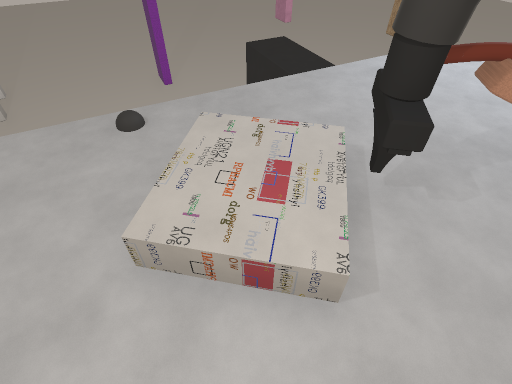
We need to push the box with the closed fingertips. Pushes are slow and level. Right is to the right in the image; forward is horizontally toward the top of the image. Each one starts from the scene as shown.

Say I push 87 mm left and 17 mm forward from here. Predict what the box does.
It slides, and turns counterclockwise by about 10° (seen from above).

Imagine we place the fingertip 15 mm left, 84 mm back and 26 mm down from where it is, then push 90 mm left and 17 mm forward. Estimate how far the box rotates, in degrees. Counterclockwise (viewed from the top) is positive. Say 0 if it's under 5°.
-6

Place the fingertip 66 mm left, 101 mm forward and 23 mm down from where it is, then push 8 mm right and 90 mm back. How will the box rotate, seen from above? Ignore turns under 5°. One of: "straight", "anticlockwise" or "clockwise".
clockwise
